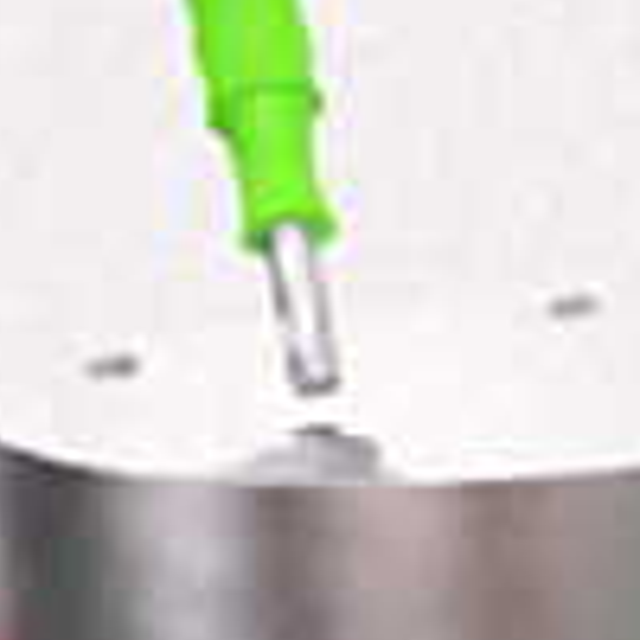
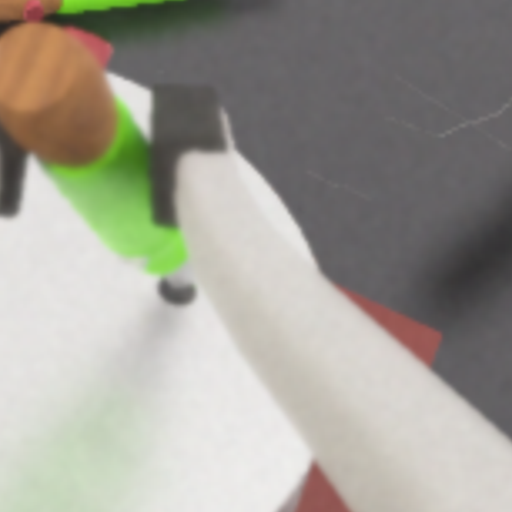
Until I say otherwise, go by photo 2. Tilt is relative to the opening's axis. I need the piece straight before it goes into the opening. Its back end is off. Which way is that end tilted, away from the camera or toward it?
Toward the camera.

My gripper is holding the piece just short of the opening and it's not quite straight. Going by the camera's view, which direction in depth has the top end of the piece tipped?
Toward the camera

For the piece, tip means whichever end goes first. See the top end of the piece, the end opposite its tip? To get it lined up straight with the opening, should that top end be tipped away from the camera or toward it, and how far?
Away from the camera, 32 degrees.

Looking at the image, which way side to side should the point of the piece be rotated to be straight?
Left

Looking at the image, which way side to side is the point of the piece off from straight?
Right

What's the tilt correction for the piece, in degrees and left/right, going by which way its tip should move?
14° left
